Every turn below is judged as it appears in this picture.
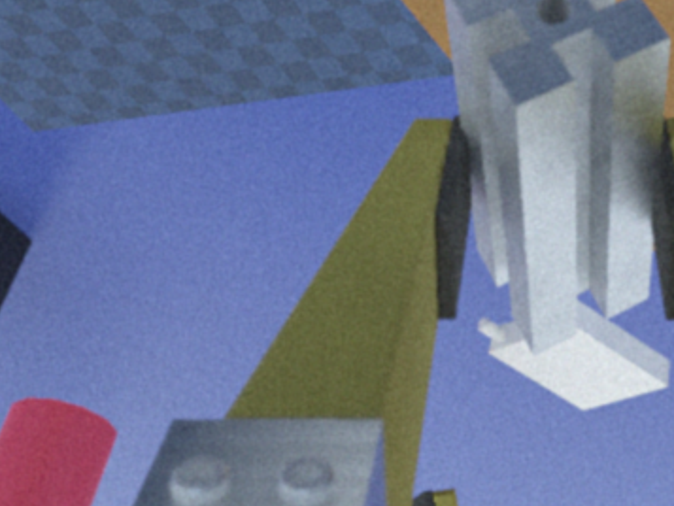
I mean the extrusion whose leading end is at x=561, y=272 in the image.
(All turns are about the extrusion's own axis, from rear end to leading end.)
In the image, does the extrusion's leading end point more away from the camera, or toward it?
away
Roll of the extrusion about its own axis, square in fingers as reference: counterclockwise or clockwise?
counterclockwise
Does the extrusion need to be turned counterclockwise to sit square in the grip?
no
